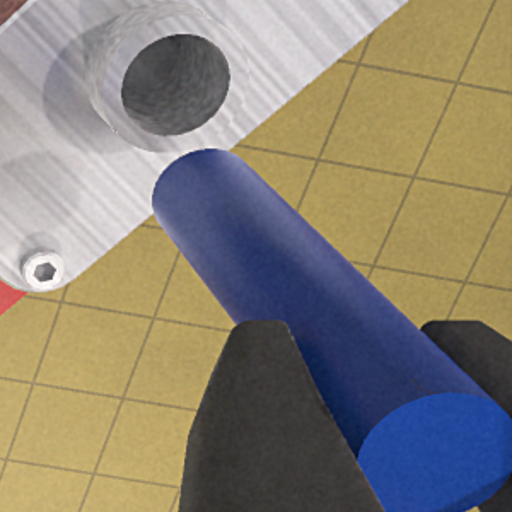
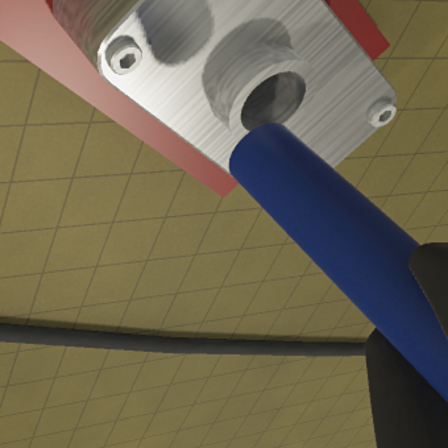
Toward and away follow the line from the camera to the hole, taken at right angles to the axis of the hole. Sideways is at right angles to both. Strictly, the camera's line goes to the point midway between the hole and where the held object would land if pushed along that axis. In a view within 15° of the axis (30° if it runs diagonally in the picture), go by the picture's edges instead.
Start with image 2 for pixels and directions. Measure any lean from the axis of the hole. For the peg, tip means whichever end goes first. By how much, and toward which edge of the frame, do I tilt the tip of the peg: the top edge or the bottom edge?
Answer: 2° toward the top edge

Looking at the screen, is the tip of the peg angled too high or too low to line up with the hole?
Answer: Too low

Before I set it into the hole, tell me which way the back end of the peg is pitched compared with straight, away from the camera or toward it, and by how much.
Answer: Toward the camera by 2°

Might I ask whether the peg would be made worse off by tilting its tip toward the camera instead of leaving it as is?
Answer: No

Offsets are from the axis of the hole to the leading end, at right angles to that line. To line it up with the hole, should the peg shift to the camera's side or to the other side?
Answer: the other side

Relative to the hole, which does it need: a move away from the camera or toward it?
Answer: away

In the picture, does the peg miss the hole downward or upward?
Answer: It misses downward in the picture.
